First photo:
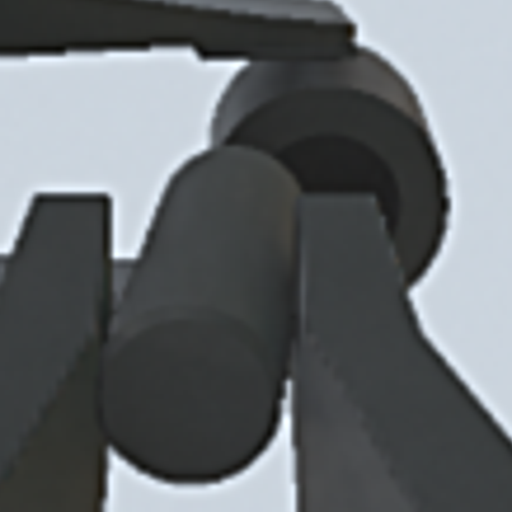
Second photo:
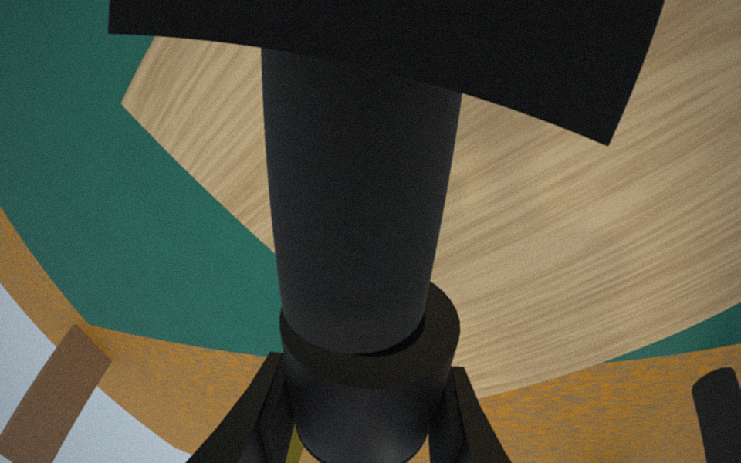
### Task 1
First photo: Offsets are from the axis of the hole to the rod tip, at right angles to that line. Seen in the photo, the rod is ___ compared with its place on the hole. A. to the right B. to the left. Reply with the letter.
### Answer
B
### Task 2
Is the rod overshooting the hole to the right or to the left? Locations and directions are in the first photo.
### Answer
left
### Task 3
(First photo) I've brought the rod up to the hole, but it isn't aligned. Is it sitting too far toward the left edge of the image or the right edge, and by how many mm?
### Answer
The left edge, 9.5 mm
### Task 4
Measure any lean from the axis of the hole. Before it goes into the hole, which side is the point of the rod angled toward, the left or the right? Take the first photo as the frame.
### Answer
It's angled toward the right.
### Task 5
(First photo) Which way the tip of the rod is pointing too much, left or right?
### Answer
It points too much to the right.
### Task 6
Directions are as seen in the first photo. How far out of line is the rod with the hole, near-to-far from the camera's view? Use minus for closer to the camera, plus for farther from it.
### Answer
-2.5 mm
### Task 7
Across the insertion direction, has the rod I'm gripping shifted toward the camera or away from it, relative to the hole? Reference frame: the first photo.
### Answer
It has shifted toward the camera.
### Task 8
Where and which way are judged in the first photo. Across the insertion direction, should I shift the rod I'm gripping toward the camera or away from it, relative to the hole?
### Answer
I should shift it away from the camera.
